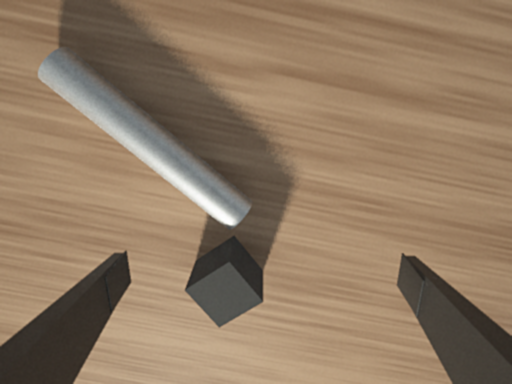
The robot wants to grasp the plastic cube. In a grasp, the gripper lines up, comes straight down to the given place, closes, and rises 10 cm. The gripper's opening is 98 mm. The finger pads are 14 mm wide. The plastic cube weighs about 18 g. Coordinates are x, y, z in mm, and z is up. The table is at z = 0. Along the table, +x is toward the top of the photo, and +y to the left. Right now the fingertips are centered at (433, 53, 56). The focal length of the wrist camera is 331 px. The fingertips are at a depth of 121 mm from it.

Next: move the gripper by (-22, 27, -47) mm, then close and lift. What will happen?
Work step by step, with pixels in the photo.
Open fingertips: (117, 253) and (304, 255)
Their height above the table: 9 mm
Way in: clear.
The fingers overlap it by 18 mm from their tips.
They meet a corner or a slope.
That's too steep for friction to hold.
Answer: It slips out as the fingers close.

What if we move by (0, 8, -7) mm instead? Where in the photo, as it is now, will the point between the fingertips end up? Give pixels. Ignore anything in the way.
(243, 257)

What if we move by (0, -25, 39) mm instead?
(362, 354)

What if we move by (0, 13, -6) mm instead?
(229, 258)

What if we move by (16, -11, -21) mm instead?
(291, 205)
